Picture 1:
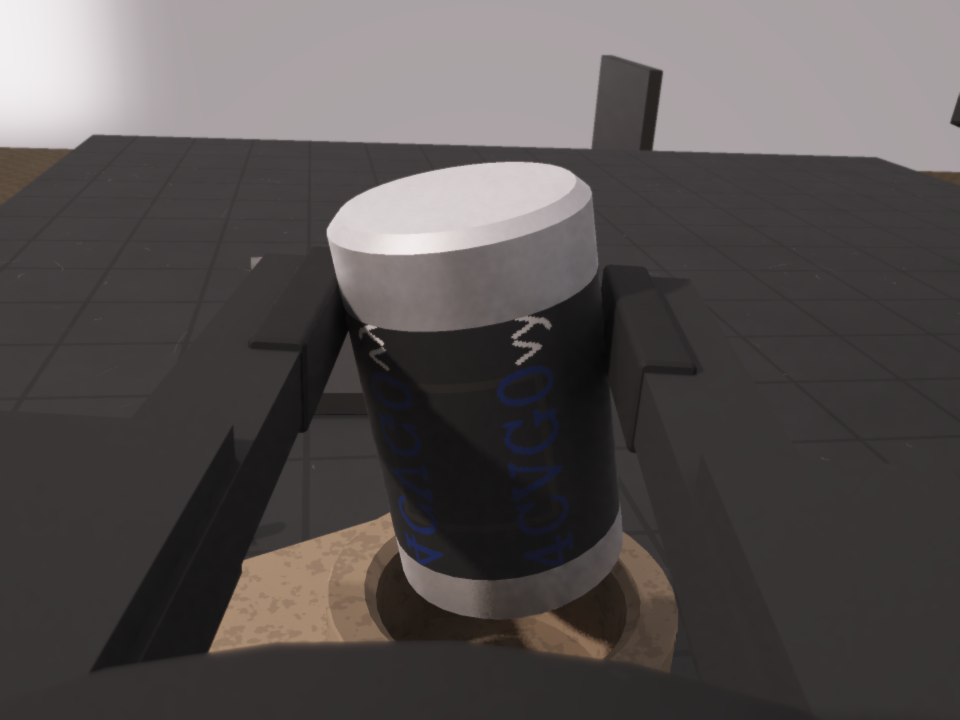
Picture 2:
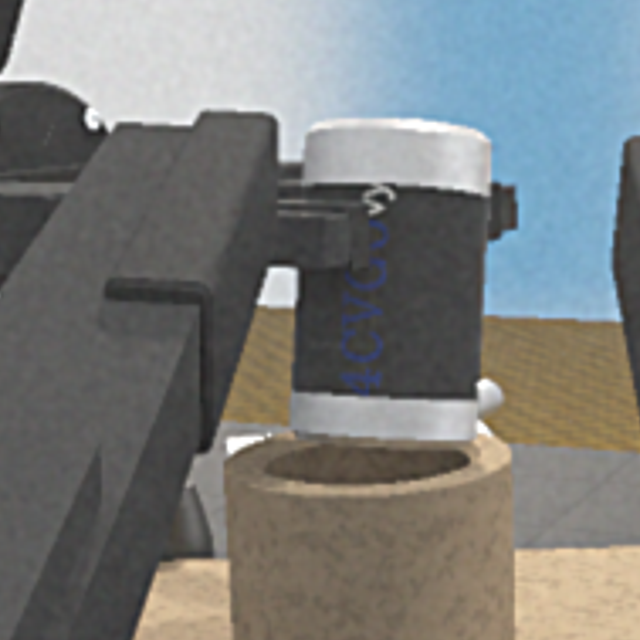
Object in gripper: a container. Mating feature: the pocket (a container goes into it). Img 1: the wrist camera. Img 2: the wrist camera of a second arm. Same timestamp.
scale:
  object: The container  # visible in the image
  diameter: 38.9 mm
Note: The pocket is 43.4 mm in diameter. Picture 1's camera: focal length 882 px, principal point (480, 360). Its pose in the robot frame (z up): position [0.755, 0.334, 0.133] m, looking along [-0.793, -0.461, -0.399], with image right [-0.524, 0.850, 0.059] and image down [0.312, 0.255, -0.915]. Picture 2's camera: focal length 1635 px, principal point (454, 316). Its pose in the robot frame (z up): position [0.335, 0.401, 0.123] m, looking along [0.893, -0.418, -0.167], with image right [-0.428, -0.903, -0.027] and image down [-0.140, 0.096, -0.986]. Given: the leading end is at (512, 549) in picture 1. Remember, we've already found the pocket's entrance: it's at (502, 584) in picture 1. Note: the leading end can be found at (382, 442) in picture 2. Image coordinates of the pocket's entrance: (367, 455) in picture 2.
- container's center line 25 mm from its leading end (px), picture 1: (493, 428)
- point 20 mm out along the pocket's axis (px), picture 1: (510, 485)
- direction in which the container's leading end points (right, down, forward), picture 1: [0.14, 0.89, 0.43]
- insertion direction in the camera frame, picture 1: [-0.06, 0.92, 0.40]
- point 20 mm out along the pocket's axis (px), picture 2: (364, 361)
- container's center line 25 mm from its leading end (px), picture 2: (388, 321)
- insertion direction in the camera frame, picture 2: [0.03, 0.99, 0.17]
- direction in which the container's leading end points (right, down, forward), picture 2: [-0.05, 1.00, -0.02]
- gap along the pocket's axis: 4 mm
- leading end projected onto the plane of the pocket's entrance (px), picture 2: (382, 459)
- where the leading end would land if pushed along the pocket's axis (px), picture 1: (511, 567)

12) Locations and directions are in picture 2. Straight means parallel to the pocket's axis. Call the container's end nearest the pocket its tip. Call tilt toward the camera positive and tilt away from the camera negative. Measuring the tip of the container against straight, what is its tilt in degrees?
+11°

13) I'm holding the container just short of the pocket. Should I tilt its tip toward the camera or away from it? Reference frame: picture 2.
Away from the camera.

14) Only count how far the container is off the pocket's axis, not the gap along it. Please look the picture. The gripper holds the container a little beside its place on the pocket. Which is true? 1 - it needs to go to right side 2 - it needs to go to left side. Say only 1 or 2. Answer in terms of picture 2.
2

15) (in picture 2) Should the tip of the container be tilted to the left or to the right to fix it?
The tip should be tilted to the right.

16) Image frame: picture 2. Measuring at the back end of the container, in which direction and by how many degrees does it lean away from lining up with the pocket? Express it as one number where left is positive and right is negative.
-5°

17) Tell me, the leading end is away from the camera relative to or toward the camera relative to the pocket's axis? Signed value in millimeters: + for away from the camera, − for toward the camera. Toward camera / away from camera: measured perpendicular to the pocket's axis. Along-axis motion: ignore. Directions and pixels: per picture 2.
-4

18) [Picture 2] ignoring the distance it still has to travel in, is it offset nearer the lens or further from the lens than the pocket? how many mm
nearer the lens, 4 mm

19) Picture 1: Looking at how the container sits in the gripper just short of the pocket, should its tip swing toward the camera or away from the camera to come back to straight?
Its tip should swing 3° toward the camera.

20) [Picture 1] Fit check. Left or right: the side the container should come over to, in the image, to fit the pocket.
Left

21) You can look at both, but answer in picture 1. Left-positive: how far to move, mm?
1 mm
